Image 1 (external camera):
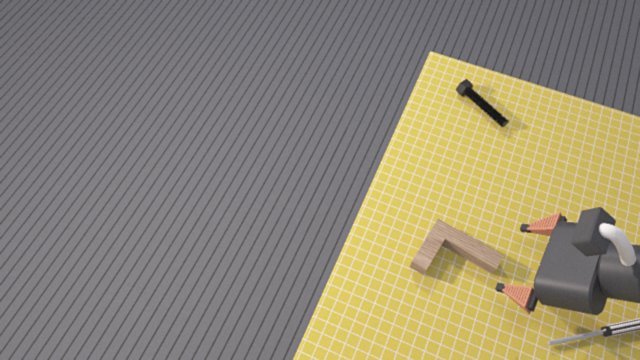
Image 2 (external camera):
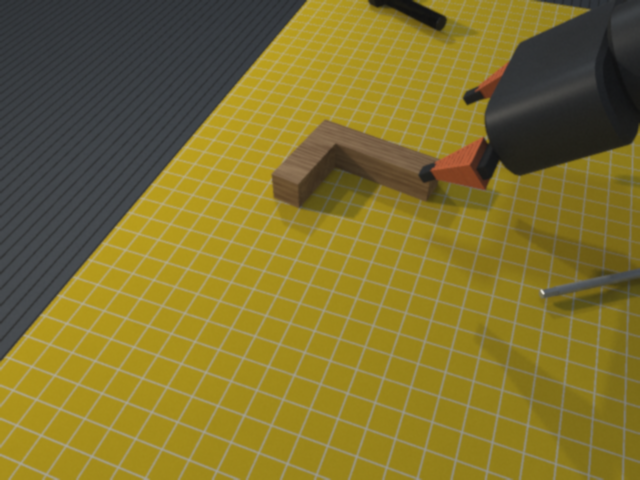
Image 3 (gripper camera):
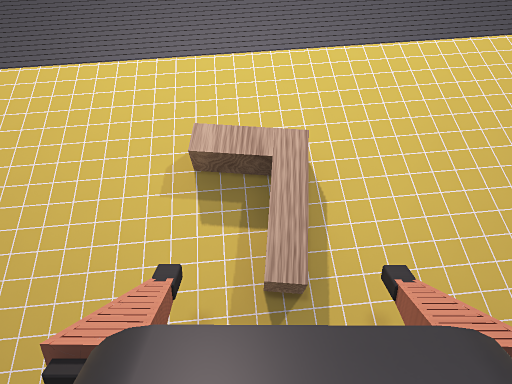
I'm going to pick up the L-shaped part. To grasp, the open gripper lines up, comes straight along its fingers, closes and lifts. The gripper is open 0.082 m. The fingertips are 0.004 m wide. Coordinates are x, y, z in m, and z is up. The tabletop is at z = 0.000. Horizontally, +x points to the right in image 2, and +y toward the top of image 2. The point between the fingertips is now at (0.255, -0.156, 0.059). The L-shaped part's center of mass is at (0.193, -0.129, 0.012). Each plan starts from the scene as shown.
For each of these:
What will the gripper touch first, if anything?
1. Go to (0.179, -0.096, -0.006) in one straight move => The L-shaped part
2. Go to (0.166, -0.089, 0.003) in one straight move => The L-shaped part
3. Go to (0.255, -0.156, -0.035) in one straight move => The table
